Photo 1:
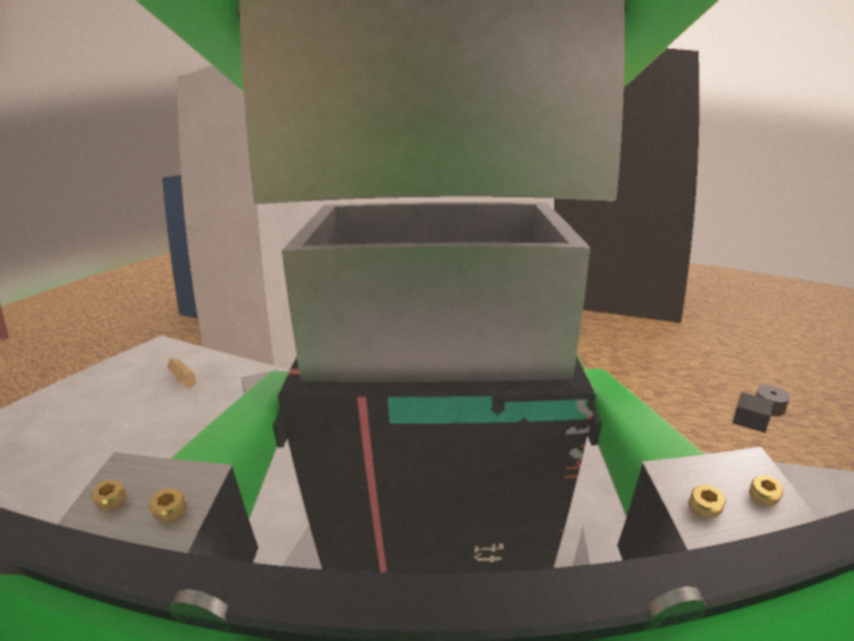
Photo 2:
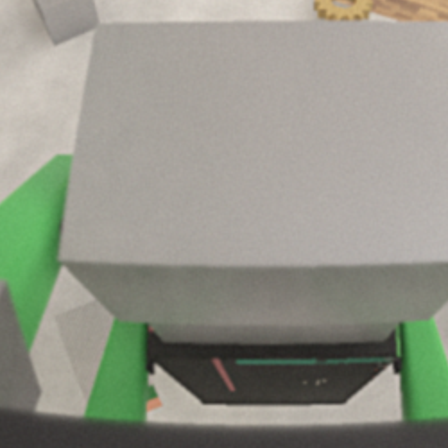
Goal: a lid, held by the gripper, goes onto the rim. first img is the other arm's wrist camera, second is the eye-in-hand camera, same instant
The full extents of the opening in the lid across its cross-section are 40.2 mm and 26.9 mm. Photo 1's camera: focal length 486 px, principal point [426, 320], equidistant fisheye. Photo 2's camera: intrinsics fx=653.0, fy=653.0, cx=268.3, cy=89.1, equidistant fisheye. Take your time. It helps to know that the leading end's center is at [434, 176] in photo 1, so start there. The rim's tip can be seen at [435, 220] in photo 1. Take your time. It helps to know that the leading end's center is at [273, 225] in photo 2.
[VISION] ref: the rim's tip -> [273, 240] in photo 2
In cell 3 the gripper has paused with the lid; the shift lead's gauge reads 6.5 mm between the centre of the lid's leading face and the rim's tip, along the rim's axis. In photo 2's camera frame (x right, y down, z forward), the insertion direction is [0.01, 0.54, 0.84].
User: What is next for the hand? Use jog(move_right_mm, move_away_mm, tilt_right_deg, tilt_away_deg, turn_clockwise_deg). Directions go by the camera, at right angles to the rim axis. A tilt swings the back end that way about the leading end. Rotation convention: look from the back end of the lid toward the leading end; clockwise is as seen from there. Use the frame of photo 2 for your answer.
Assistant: jog(0.0, 0.0, 0, 0, 0)

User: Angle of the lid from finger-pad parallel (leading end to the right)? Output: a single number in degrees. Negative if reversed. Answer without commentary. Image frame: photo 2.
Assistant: 0
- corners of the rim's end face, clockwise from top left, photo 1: [323, 205], [546, 202], [590, 247], [281, 250]
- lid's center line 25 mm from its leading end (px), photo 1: [432, 3]
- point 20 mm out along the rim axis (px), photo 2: [273, 188]
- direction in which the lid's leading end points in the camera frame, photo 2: [0.01, 0.54, 0.84]
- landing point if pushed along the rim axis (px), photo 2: [273, 240]
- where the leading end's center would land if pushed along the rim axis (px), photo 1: [435, 220]
